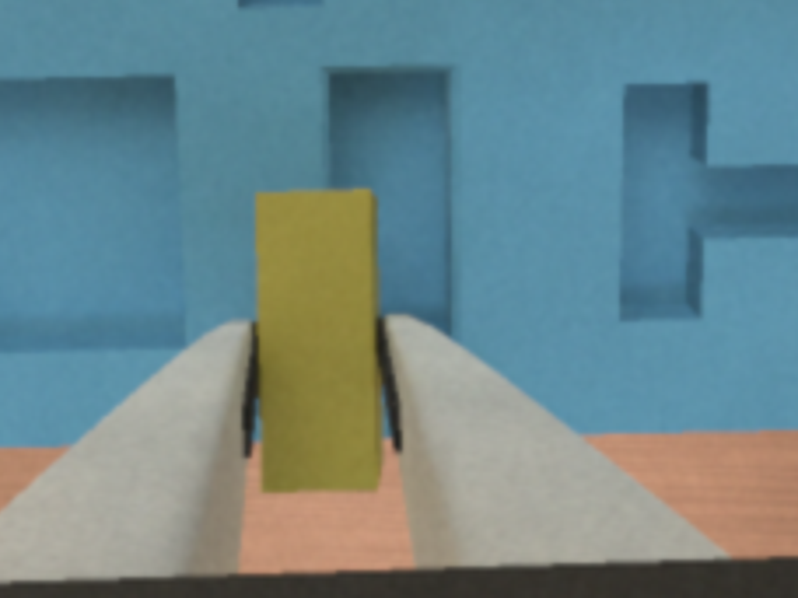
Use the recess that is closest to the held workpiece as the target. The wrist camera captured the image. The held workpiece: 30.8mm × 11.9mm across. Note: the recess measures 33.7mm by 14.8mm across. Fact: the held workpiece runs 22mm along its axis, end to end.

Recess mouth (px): [391, 210]
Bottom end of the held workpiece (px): [330, 329]
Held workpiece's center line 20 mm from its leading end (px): [317, 339]
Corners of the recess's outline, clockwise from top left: [328, 74], [451, 71], [452, 340], [333, 343]
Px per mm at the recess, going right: 8.2
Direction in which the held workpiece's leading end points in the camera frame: [0.08, 0.05, 1.00]
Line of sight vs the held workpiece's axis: 5 deg
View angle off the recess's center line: 13 deg
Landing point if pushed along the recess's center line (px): [328, 309]
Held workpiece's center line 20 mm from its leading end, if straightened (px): [333, 385]
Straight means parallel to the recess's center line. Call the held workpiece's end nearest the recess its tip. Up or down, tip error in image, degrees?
Down 14°
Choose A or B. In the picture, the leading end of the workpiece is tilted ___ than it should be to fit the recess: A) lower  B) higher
A
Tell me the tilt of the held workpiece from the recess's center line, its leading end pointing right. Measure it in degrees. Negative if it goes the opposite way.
5
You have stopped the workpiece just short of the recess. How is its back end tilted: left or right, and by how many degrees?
Left, 5°
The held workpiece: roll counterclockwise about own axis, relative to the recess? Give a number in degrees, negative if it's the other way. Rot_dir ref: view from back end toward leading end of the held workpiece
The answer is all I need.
1
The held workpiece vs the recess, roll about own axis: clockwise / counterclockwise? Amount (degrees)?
Counterclockwise, 1 deg
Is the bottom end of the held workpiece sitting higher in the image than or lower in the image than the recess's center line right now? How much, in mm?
Lower, 13 mm
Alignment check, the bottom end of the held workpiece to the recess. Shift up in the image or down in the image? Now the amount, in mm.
Up, 13 mm
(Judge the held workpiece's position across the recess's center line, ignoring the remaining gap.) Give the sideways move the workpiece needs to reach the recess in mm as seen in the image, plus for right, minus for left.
+8 mm
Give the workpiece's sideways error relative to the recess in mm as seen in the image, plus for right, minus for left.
-8 mm
